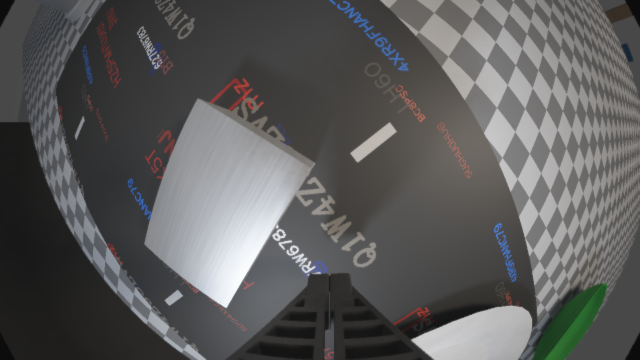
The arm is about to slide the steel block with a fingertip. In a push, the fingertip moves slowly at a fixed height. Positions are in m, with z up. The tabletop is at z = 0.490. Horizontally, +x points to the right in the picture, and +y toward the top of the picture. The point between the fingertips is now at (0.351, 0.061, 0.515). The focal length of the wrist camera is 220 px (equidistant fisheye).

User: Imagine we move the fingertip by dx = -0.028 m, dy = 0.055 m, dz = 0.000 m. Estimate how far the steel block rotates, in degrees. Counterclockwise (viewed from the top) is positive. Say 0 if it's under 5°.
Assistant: 31

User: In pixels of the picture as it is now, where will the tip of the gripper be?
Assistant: (266, 170)

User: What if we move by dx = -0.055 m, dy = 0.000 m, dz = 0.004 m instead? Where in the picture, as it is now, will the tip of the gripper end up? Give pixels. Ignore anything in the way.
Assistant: (223, 279)

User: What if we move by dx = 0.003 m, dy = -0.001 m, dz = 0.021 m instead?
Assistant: (335, 313)
